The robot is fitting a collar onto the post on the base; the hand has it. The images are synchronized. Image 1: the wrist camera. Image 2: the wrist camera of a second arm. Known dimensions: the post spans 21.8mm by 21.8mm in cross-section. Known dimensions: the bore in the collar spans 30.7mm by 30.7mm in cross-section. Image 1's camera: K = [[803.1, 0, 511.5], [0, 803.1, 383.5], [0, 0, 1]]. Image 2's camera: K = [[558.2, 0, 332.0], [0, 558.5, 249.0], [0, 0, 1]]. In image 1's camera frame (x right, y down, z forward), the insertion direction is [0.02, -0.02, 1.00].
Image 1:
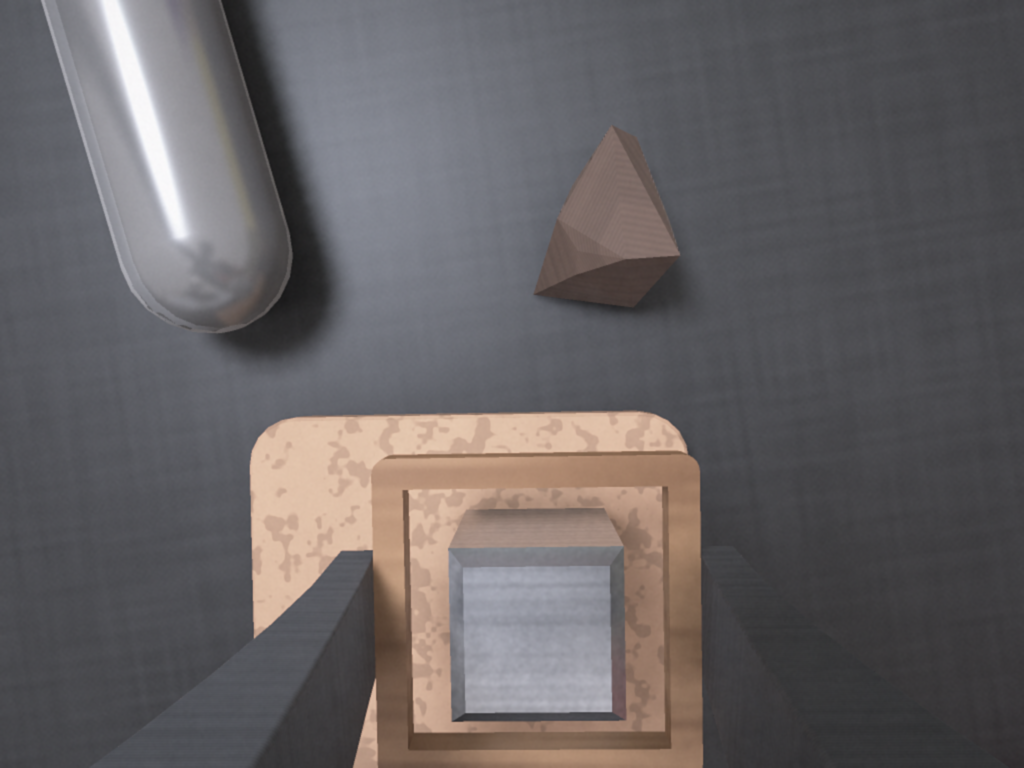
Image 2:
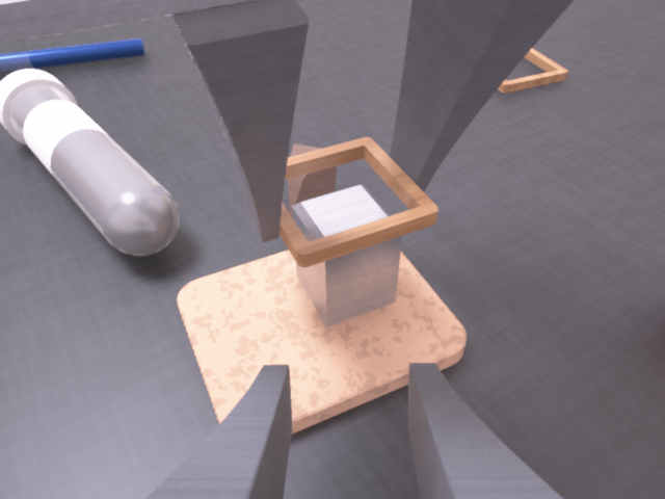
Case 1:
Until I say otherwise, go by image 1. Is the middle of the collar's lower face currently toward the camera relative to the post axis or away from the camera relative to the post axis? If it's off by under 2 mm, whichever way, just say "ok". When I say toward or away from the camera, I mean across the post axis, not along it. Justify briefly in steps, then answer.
Image 1: leading end at (536, 607), post at (537, 639)
Image 2: leading end at (338, 202), post at (345, 212)
Let g be the gap along the axis, d the offset away from image 1's camera, and s the offset to the right in image 1
s ≈ 0.0 mm
In image 1 it looks -3.7 mm out along the axis: 0.32 g + 0.95 d = -3.7
In image 2 it looks 2.6 mm out along the axis: 0.78 g - 0.56 d + 0.28 s = 2.6
Solving: g = 0.4 mm, d = -4.0 mm
Final answer: toward

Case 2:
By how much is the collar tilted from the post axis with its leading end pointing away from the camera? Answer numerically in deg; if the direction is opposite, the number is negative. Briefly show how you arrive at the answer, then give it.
If it were straight, the collar would be seen about 17° from end-on
It's seen about 17° from end-on
Its rear end leans 17 - 17 = 0°
Final answer: 0

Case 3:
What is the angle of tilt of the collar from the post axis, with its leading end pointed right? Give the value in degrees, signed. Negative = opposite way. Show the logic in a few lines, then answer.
Leading end at (536, 607)
10 mm back along its center line: (537, 635)
If it were straight, that would be at (537, 634)
The difference has a component of 0.1 px left
At about 9.16 px/mm, that's 0.1 / 9.16 = 0.0 mm
Its rear end leans asin(0.0 / 10) = 0° that way
Final answer: 0
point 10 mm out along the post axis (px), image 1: (537, 670)
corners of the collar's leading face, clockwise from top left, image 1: (378, 454), (691, 449), (695, 760), (385, 762)
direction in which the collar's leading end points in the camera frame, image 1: [0.03, -0.03, 1.00]
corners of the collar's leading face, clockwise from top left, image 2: (247, 182), (368, 149), (438, 224), (300, 270)
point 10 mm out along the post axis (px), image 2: (345, 180)
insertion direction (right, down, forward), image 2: [0.01, 0.73, 0.68]
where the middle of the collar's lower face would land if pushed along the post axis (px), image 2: (338, 203)
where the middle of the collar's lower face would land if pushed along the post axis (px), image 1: (536, 606)
